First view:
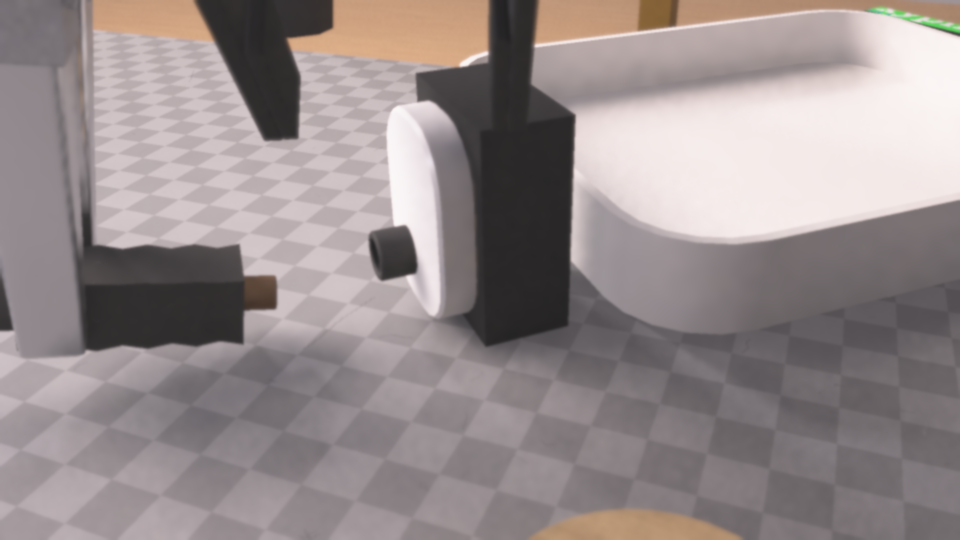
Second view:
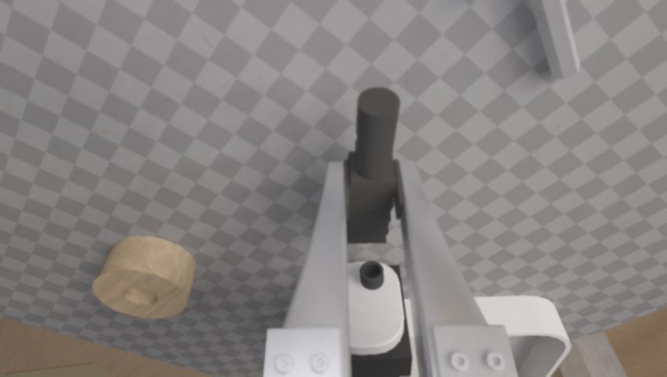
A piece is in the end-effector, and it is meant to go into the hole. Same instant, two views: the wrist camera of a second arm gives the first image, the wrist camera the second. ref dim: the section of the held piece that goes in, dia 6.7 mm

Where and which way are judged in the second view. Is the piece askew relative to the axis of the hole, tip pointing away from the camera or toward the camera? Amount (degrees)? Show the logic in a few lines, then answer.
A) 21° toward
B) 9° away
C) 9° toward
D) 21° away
If it were straight, the piece would be seen about 39° from end-on
It's seen about 30° from end-on
Its back end leans 39 - 30 = 9° toward the camera, so its tip points away from the camera
=> B

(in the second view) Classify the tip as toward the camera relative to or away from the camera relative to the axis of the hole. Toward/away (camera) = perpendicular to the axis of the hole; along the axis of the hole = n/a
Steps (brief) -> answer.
The second view: tip at (365, 236), hole at (371, 270)
The first view: tip at (275, 292), hole at (374, 256)
Let g be the gap along the axis, d the offset away from the second view's camera, and s the offset to the right in the second view
s ≈ -1.9 mm
In the second view it looks 13.3 mm out along the axis: 0.57 g + 0.82 d + 0.01 s = 13.3
In the first view it looks 19.9 mm out along the axis: 0.98 g + 0.1 d + 0.17 s = 19.9
Solving: g = 20.4 mm, d = 2.0 mm
=> Away

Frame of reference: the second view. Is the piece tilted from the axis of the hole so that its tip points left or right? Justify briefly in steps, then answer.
Tip at (365, 236)
50 mm back along its center line: (373, 152)
If it were straight, that would be at (358, 133)
The difference has a component of 13.6 px right
At about 3.3 px/mm, that's 13.6 / 3.3 = 4.1 mm
Its back end leans asin(4.1 / 50) = 5° that way, so its tip points left
=> Left

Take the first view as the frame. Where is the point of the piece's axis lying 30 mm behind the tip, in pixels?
(105, 296)

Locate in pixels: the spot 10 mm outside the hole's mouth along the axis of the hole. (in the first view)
(325, 267)

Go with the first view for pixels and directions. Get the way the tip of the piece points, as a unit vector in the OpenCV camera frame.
[0.94, -0.02, 0.33]

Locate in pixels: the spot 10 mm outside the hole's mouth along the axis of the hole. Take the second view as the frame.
(370, 256)

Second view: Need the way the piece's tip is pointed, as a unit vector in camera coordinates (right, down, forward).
[0.01, 0.59, 0.81]

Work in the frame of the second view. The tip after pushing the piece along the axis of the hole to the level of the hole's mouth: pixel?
(366, 266)

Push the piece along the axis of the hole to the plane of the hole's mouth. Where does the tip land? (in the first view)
(378, 270)
